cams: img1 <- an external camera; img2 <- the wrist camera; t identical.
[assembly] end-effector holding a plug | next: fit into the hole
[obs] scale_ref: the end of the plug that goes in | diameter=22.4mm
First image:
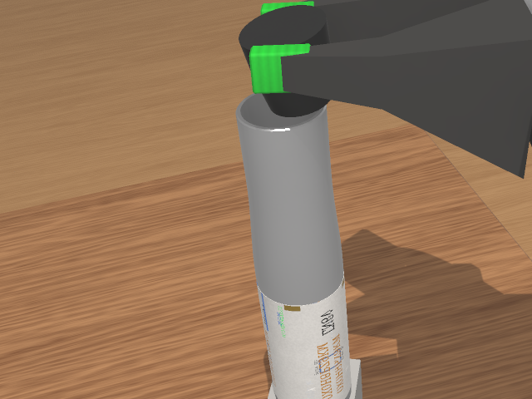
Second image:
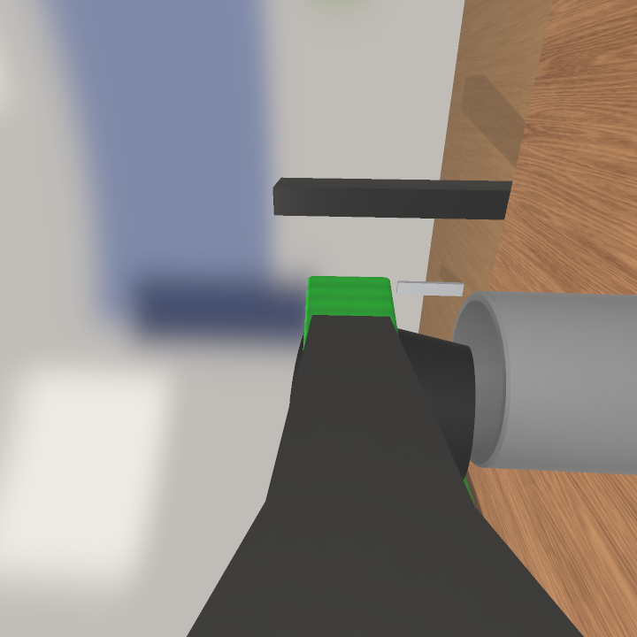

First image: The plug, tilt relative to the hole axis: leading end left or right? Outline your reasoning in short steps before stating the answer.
Leading end at (301, 97)
20 mm back along its center line: (284, 34)
If it were straight, that would be at (294, 30)
The difference has a component of 11.3 px left
At about 3.79 px/mm, that's 11.3 / 3.79 = 3.0 mm
Its rear end leans asin(3.0 / 20) = 9° that way, so its leading end points right
Answer: Right

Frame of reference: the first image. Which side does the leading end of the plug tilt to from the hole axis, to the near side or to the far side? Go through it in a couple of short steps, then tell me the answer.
If it were straight, the plug would be seen about 62° from end-on
It's seen about 59° from end-on
Its rear end leans 62 - 59 = 3° to the near side, so its leading end points to the far side
Answer: Far side

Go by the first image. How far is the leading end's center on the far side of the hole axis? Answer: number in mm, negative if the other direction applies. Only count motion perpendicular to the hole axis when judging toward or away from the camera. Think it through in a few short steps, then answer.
The first image: leading end at (301, 97), hole at (280, 106)
The second image: leading end at (462, 411), hole at (471, 376)
Let g be the gap along the axis, d the offset away from the first image's camera, and s the offset to the right in the first image
s ≈ 6.0 mm
In the first image it looks 1.8 mm out along the axis: 0.88 g + 0.48 d - 0.01 s = 1.8
In the second image it looks 1.3 mm out along the axis: 0.95 g - 0.23 d - 0.21 s = 1.3
Solving: g = 2.5 mm, d = -0.7 mm
Answer: -0.7

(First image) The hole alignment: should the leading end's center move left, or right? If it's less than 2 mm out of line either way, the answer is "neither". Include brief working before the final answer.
Leading end at (301, 97), hole at (280, 106)
Gap along the axis ≈ 2.5 mm
Pushed straight in, it lands at (301, 105)
Its miss has a component of 21.3 px right
Scale that way ≈ 3.53 px/mm
Offset = 21.3 / 3.53 = 6.0 mm
Answer: Left
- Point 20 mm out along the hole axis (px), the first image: (273, 41)
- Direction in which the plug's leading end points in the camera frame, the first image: [0.26, 0.74, 0.62]
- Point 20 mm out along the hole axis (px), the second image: (339, 371)
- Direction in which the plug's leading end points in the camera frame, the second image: [0.98, 0.08, -0.20]
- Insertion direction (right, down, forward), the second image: [1.00, 0.03, -0.05]
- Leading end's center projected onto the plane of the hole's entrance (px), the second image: (480, 412)

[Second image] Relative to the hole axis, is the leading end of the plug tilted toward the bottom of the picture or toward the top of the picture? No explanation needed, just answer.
Down

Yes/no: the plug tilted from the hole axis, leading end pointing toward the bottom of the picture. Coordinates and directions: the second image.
Yes
